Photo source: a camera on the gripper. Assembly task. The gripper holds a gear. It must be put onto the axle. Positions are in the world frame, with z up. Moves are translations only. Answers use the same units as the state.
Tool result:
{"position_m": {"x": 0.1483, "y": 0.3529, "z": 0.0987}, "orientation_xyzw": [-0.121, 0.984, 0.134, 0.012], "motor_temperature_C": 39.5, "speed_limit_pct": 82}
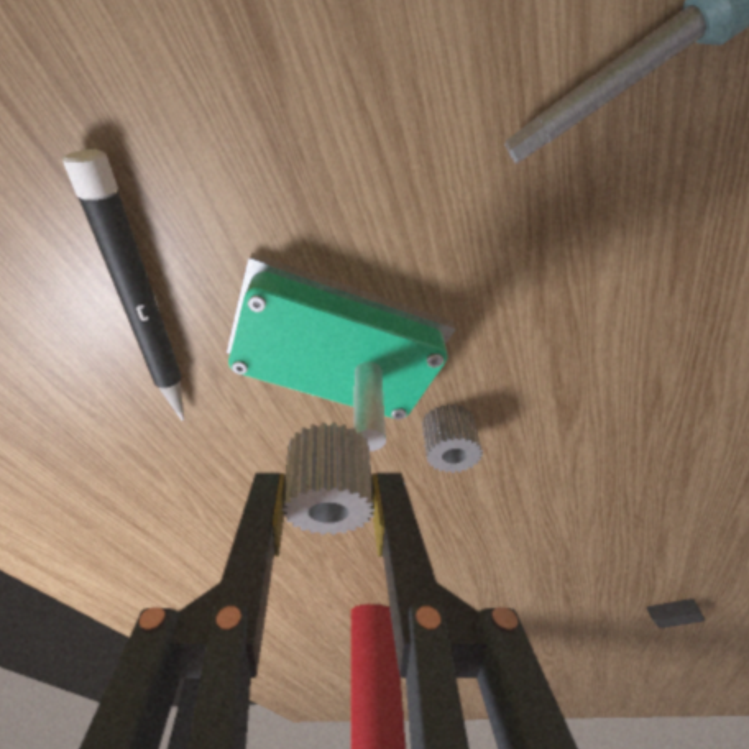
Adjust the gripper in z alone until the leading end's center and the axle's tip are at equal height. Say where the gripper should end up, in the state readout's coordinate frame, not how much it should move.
{"x": 0.1483, "y": 0.3529, "z": 0.0891}

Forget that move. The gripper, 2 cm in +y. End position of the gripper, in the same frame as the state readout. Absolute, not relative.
{"x": 0.1483, "y": 0.3729, "z": 0.0987}
